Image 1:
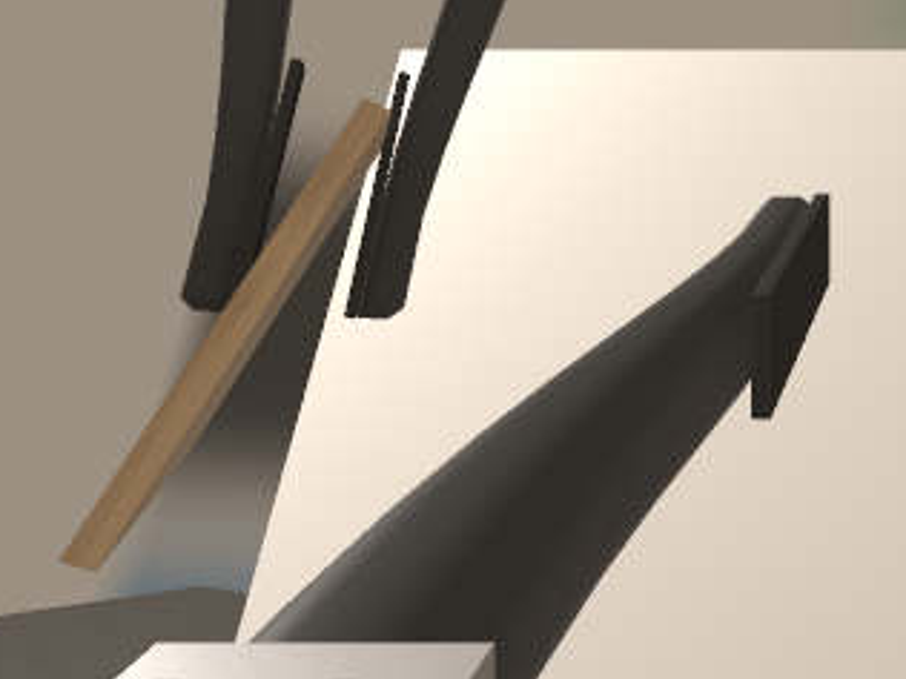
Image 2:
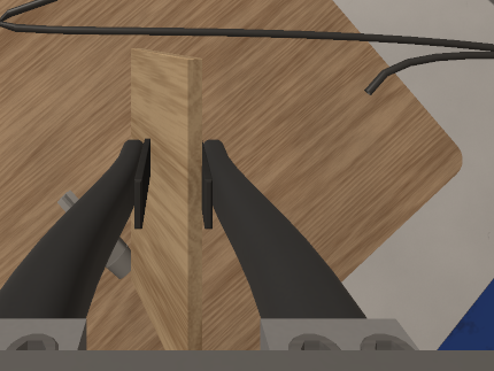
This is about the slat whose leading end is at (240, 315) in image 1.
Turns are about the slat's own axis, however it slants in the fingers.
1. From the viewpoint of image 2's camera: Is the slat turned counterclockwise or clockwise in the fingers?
counterclockwise
